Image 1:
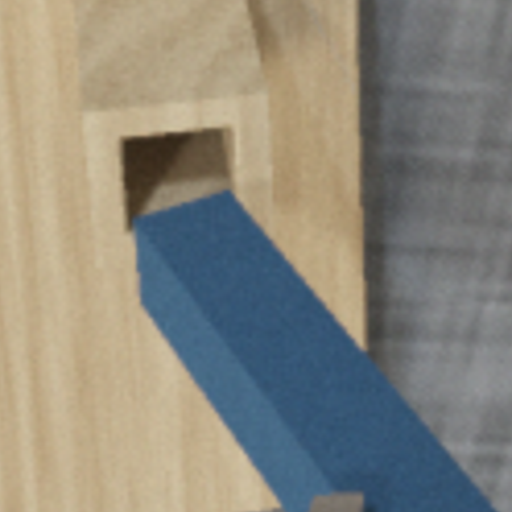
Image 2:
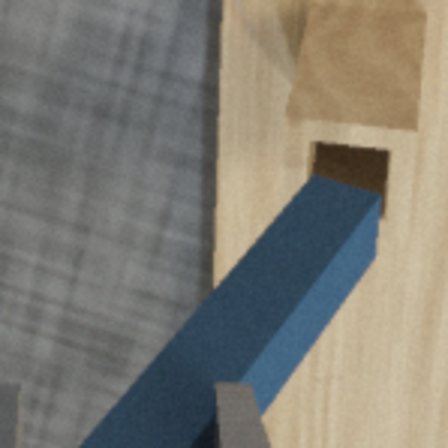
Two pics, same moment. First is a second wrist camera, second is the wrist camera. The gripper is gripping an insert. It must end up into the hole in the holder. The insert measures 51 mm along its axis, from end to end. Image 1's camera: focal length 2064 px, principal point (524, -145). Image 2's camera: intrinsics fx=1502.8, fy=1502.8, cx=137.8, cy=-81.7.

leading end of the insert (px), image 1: (184, 246)
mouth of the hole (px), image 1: (181, 181)
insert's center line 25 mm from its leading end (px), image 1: (347, 459)
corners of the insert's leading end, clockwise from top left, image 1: (133, 218), (229, 189), (234, 273), (139, 304)
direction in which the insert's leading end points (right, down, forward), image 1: [-0.51, -0.36, 0.78]
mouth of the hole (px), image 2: (346, 180)
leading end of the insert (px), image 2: (344, 215)
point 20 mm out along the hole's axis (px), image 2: (326, 303)
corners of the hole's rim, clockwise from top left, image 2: (308, 141), (389, 151), (383, 219), (304, 209)
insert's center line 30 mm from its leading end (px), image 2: (198, 401)
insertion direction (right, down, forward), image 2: [0.21, -0.38, 0.90]
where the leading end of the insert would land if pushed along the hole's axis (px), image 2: (350, 175)
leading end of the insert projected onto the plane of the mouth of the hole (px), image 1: (176, 190)
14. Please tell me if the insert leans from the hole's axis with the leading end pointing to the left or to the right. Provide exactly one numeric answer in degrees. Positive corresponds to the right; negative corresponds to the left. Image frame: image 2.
18
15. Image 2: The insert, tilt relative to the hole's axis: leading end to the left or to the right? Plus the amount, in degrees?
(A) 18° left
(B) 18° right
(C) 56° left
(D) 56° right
B
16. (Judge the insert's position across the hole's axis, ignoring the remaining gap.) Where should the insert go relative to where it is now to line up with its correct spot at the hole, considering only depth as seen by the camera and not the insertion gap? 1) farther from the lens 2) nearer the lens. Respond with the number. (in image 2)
1
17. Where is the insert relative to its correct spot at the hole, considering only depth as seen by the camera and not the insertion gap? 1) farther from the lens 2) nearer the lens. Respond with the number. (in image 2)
2
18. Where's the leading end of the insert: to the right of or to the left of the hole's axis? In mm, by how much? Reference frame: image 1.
left, 0.4 mm
